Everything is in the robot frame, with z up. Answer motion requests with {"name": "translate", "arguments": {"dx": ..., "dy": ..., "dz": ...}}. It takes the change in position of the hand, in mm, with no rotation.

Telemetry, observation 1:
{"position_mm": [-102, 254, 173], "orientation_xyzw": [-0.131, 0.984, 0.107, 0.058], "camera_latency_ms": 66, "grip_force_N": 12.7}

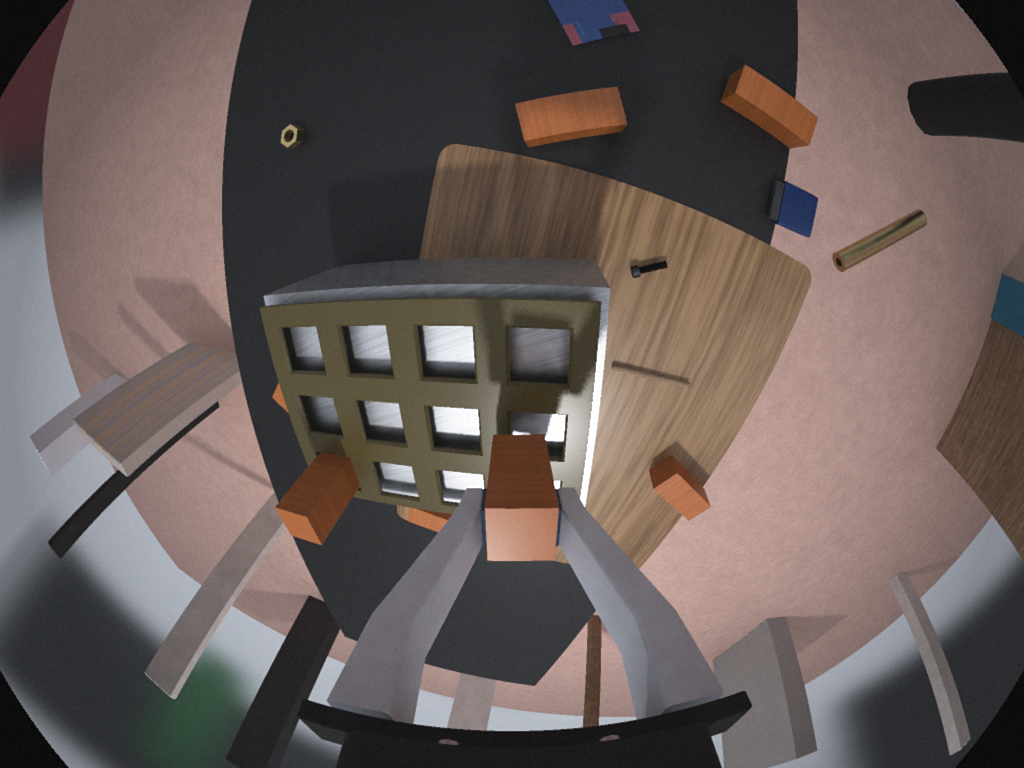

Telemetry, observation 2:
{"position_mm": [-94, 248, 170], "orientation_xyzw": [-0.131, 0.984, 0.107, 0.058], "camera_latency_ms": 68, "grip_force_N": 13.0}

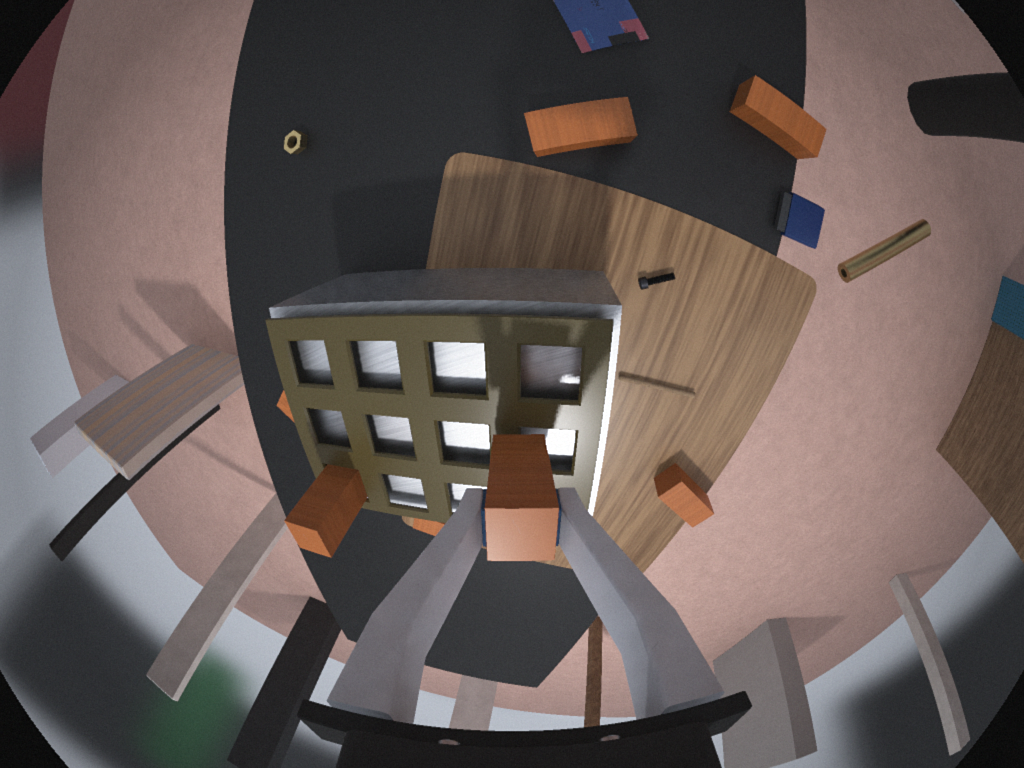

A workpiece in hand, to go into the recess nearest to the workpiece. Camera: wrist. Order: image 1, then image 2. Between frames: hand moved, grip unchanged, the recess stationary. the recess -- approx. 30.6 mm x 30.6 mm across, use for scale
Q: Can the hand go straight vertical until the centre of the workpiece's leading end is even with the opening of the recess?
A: {"name": "translate", "arguments": {"dx": 0, "dy": 0, "dz": -7}}
